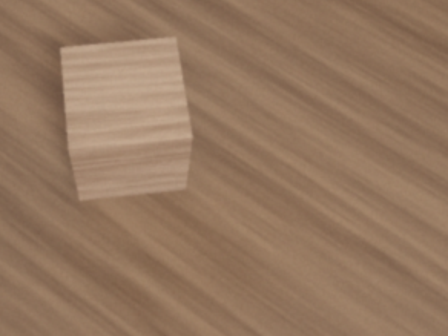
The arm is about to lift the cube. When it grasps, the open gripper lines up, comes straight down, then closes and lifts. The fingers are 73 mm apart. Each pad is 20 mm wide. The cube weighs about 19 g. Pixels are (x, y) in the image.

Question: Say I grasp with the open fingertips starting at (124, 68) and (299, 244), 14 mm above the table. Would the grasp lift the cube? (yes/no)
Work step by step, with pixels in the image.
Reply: Way in: a finger hits the cube at (91, 45).
Answer: no
